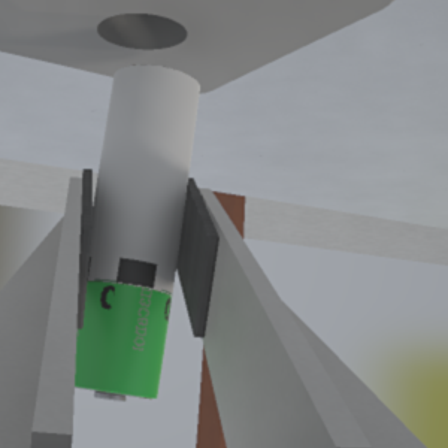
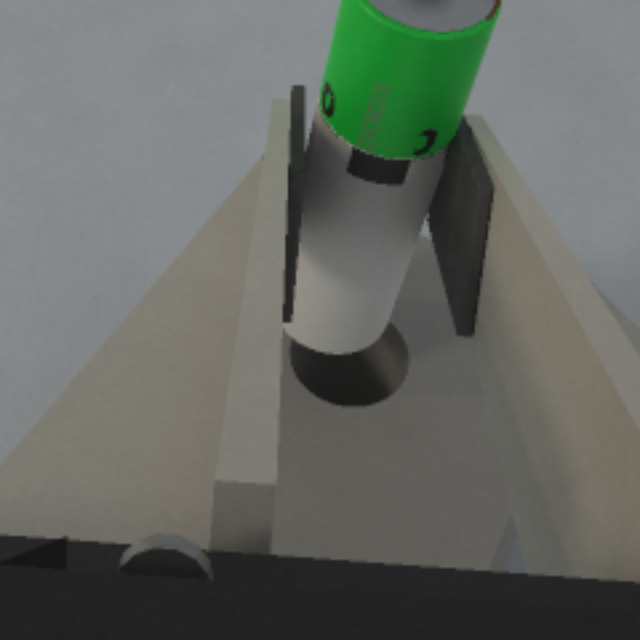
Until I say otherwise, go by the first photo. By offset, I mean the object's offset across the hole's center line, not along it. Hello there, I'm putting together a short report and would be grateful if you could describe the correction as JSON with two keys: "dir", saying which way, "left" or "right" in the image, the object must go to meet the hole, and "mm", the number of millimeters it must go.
{"dir": "left", "mm": 4}
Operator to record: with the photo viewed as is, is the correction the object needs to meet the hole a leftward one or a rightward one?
Leftward
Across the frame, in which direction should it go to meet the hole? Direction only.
left
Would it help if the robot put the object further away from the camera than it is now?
No
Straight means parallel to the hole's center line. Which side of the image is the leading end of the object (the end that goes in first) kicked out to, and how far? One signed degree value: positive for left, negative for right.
-4.5°
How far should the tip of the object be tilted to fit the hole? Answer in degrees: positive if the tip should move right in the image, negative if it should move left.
-4.5°
